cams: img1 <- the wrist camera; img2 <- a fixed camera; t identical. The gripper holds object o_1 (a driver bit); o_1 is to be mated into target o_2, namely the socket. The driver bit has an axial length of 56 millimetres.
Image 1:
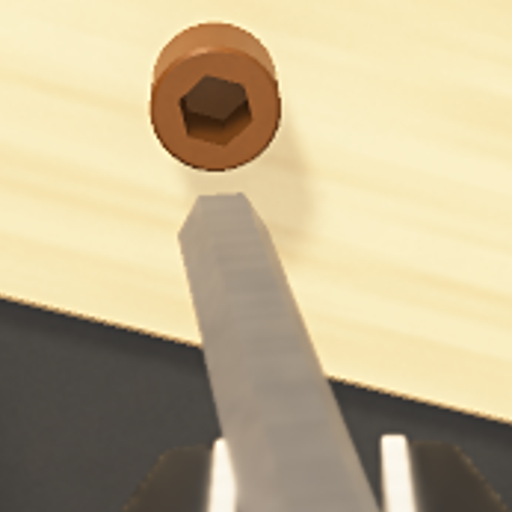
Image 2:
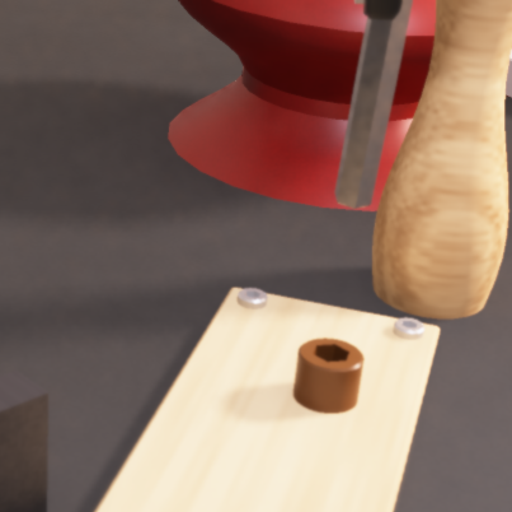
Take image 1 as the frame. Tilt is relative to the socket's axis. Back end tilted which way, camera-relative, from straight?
Toward the camera.
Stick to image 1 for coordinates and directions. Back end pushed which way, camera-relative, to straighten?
Away from the camera.
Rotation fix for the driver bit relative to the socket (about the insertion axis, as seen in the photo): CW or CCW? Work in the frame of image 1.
CW
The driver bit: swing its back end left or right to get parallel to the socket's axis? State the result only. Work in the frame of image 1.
Left
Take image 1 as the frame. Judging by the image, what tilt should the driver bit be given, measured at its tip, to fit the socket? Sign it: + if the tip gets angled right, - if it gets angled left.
5°
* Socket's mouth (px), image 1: [215, 110]
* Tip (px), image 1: [221, 230]
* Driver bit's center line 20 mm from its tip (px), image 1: [257, 345]
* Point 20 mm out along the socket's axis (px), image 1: [219, 192]
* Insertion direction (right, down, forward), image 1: [-0.07, -0.25, 0.96]
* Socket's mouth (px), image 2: [331, 352]
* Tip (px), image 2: [352, 200]
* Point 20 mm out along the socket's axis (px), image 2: [346, 244]
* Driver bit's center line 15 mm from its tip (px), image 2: [369, 111]
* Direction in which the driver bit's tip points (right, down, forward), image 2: [-0.13, 0.81, 0.57]
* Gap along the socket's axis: 27.5 mm
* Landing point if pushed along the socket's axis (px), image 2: [331, 353]
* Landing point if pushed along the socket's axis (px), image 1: [216, 110]
